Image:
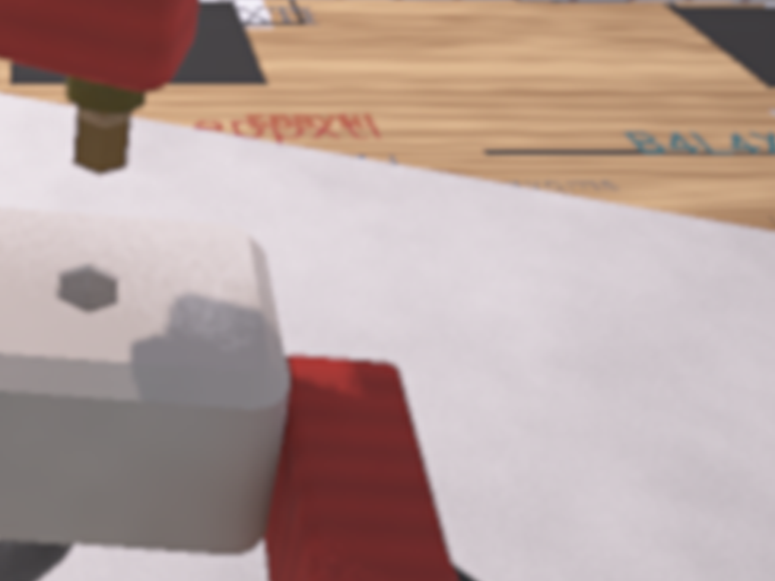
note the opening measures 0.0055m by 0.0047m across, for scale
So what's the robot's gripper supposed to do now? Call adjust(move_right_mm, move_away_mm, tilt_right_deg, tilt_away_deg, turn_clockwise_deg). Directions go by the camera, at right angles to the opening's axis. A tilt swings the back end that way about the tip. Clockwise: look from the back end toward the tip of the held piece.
adjust(0.0, 0.0, 0, 0, 0)
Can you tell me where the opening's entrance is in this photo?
[89, 287]
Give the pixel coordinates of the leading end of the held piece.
[99, 158]
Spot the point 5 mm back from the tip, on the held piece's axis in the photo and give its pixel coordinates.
[104, 101]
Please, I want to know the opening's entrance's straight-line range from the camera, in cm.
9.4 cm
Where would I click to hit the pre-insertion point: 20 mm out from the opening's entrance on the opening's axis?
[107, 64]
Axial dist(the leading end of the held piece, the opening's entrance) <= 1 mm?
No
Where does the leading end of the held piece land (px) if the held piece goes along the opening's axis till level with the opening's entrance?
[89, 287]
